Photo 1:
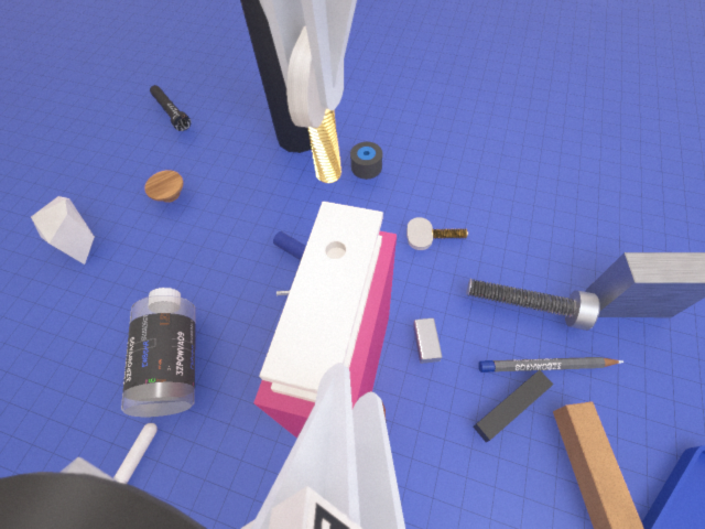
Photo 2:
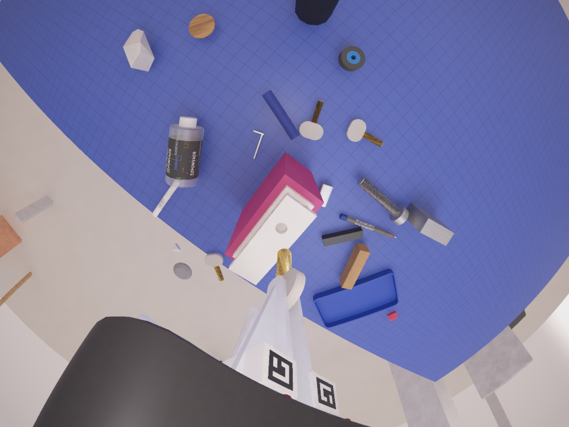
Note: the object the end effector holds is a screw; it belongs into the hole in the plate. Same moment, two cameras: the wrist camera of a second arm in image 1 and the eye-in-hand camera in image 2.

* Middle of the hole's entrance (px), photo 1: (335, 249)
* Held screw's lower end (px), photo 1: (329, 174)
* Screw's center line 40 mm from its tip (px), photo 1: (316, 86)
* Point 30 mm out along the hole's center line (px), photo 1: (330, 213)
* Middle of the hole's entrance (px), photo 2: (281, 228)
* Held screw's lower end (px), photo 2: (284, 253)
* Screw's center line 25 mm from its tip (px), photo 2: (283, 274)
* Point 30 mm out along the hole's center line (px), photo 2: (280, 245)
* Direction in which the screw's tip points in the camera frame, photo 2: [0.01, -0.38, 0.92]
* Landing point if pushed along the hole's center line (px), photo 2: (284, 224)
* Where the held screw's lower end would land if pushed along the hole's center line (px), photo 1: (337, 240)

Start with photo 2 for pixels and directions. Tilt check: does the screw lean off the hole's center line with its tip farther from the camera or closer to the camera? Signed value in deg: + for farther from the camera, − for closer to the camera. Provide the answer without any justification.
1

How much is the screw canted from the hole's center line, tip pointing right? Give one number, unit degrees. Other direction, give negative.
1

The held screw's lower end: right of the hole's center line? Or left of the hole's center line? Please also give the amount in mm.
Right, 2.9 mm

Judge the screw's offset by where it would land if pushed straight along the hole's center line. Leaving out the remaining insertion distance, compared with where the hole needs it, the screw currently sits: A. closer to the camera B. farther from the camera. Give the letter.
A

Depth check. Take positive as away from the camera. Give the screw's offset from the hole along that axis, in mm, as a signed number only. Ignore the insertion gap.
-4.4

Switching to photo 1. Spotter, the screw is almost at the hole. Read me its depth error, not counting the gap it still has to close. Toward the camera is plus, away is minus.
-4.9 mm

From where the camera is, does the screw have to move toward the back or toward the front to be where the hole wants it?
front
